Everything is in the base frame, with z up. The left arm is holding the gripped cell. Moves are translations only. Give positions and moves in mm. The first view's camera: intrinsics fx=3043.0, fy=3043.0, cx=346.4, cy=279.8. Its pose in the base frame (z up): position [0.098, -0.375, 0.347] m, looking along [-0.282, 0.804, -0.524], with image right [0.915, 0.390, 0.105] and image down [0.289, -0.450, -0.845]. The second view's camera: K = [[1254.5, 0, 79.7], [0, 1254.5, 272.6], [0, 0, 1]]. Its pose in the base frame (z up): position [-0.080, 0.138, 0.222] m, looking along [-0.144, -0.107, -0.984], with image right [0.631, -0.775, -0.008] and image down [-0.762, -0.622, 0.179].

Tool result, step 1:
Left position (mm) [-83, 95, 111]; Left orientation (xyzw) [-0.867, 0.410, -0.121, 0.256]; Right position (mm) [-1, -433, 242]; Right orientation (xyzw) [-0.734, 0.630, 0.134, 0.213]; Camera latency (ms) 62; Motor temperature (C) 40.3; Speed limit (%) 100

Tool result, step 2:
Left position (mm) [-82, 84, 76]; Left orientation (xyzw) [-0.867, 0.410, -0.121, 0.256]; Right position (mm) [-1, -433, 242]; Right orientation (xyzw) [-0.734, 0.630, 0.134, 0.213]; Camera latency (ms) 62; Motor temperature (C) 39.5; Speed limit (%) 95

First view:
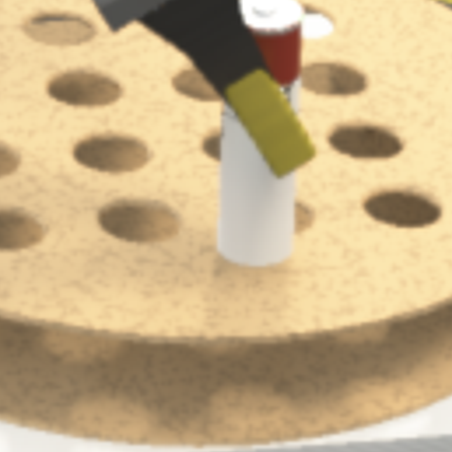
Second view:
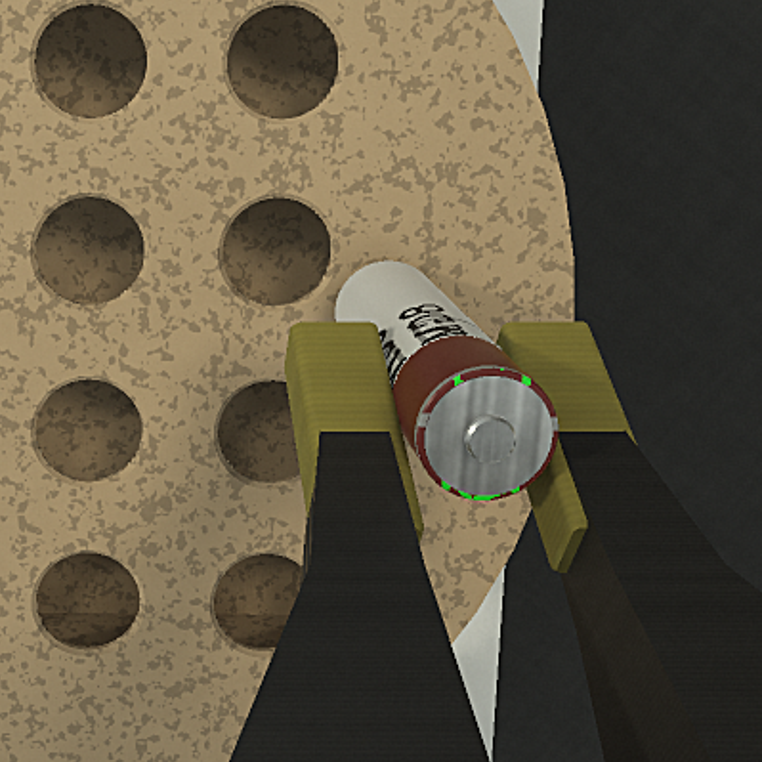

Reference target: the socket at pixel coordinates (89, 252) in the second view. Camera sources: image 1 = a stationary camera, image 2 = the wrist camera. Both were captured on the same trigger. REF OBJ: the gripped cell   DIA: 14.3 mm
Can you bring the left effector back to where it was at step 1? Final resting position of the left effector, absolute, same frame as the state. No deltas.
[-83, 95, 111]
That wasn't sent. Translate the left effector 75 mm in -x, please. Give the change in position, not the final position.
[-75, 0, 0]
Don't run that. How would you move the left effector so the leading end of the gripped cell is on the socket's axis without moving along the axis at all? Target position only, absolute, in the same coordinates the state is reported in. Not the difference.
[-102, 121, 76]
